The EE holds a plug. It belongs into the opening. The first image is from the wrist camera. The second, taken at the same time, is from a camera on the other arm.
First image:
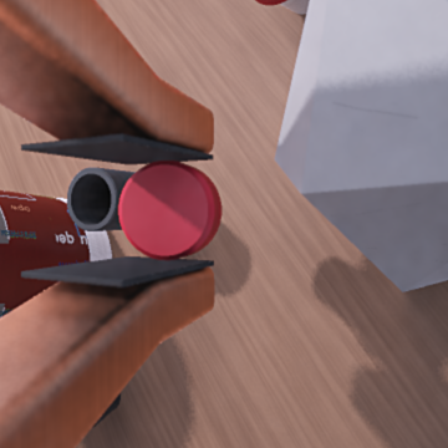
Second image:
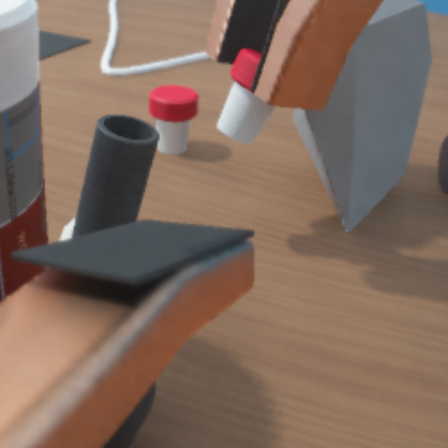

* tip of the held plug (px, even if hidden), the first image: (194, 210)
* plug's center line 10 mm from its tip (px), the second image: (250, 104)
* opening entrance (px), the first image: (90, 199)
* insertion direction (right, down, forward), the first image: [0.52, 0.00, 0.86]
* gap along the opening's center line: 1.3 mm
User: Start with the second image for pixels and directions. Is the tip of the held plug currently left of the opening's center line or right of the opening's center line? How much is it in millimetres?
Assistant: right, 28.9 mm
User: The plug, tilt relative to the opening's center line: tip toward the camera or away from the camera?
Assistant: toward
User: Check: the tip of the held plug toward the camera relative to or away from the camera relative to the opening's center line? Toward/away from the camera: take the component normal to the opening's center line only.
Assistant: away
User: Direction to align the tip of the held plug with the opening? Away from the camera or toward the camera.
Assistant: toward
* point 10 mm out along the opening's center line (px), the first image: (65, 198)
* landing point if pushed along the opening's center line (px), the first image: (197, 210)
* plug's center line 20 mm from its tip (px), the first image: (169, 210)
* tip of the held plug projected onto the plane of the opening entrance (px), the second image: (233, 138)
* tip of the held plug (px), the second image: (234, 134)
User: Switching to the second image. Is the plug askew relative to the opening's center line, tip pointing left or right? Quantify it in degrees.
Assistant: left, 10°
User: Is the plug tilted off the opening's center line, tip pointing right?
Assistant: no
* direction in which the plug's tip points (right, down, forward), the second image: [-0.43, 0.87, 0.24]
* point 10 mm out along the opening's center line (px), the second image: (137, 94)
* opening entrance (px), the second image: (128, 127)
